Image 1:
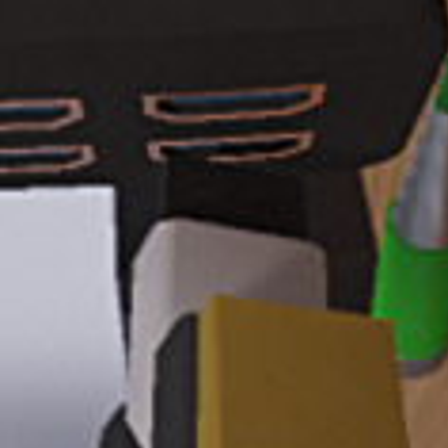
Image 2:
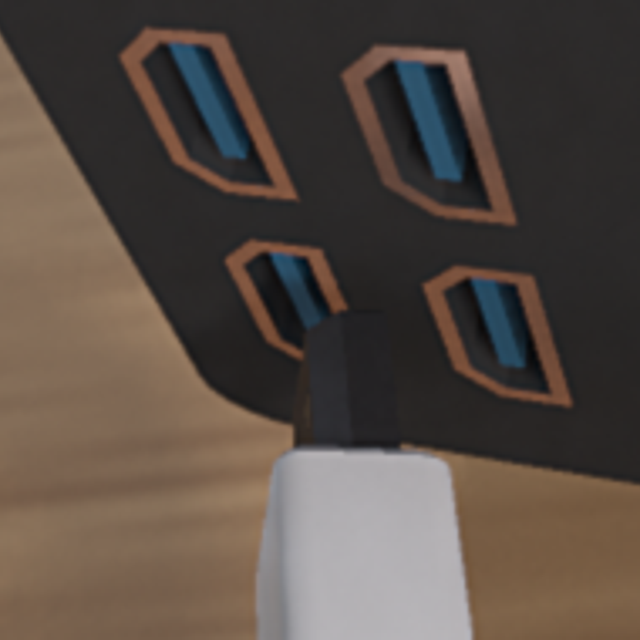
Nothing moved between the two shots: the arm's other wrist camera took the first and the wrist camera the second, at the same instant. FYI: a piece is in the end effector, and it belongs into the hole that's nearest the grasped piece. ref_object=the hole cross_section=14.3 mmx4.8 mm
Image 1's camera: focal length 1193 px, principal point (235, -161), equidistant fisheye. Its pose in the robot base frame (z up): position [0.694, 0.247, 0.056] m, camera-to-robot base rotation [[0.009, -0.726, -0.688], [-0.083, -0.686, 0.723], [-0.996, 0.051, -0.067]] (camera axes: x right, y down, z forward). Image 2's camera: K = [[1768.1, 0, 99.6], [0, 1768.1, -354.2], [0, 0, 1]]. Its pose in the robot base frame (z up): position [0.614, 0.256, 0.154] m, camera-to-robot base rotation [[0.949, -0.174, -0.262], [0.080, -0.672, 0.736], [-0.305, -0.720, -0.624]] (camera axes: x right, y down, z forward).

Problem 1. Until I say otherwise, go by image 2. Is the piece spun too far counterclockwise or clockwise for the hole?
Clockwise
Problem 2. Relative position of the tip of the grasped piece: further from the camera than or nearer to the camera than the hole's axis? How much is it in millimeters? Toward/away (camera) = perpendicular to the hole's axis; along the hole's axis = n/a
1.5 mm nearer
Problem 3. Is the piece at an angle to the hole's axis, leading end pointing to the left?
yes
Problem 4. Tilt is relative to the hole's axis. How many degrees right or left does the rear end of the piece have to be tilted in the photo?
15° left.
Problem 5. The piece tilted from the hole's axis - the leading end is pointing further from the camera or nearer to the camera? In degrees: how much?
10° further
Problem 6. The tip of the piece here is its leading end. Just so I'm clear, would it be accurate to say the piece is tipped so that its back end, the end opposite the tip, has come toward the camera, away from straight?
Yes
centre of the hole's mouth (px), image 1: (230, 149)
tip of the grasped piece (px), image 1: (229, 176)
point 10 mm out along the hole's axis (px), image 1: (238, 244)
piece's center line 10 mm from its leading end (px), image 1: (229, 264)
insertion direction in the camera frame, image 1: [-0.08, -0.83, 0.55]
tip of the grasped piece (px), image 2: (335, 373)
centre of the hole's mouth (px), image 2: (297, 307)
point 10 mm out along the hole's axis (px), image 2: (262, 465)
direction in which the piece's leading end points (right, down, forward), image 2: [0.03, -0.59, 0.80]
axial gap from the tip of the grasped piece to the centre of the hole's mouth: 4.0 mm
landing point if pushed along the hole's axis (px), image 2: (348, 311)
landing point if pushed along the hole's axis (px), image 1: (226, 138)
